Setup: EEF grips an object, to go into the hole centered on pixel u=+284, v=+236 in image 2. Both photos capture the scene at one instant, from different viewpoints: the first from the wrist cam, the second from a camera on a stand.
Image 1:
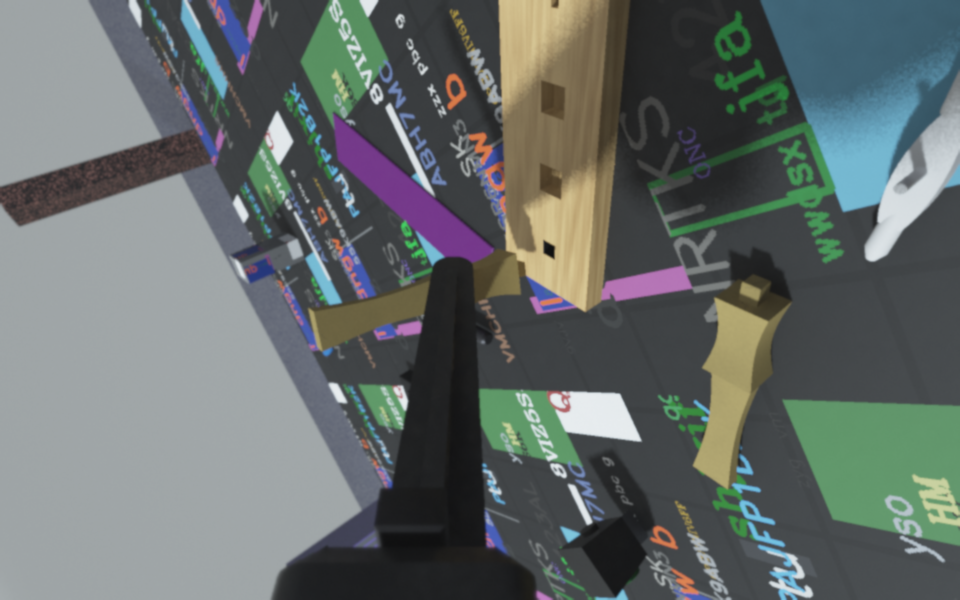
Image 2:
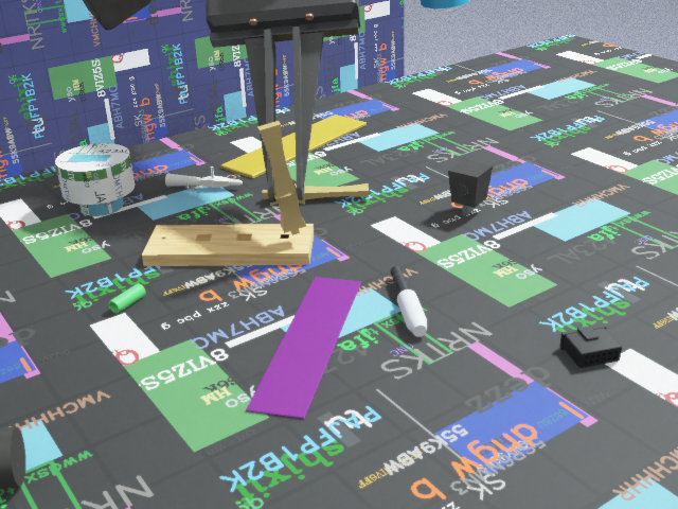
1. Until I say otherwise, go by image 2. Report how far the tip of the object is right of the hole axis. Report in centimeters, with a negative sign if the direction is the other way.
0.63
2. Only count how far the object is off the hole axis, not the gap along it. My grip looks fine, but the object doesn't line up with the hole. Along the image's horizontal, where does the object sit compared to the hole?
To the right of it.
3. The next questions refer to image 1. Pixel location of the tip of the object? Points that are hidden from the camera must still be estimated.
(521, 267)
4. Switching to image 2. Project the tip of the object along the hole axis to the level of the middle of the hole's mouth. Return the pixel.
(295, 241)
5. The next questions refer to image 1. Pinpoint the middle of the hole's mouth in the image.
(549, 249)
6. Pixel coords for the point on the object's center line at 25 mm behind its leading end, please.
(456, 287)
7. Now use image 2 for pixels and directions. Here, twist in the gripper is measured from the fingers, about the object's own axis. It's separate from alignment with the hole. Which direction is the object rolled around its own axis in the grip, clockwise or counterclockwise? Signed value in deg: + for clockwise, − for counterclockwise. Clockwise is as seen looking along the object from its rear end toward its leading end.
-18
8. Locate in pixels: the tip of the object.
(295, 232)
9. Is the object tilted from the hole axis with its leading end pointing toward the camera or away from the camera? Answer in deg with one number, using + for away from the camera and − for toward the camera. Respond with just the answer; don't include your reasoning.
6
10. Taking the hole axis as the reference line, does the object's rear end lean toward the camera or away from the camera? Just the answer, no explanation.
toward
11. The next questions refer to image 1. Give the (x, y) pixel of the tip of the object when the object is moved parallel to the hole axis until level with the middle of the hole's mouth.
(534, 259)
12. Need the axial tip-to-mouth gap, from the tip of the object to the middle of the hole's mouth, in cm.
0.61
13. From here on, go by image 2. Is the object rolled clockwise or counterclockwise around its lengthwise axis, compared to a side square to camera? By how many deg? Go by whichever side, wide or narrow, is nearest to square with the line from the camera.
Unclear from this view: probably between 18° clockwise and 44° counterclockwise. A closer look or another angle would help.
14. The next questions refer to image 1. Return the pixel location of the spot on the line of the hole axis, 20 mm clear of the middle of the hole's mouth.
(502, 275)
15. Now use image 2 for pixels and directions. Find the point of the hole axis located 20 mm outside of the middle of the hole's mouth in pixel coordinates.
(282, 206)
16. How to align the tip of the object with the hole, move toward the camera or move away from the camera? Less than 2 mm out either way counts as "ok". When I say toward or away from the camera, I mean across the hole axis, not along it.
away
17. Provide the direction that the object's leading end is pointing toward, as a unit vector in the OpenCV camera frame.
[0.17, 0.80, 0.58]
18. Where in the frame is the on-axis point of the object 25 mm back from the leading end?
(286, 196)
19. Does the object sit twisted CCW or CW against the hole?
It sits twisted 18° CCW.
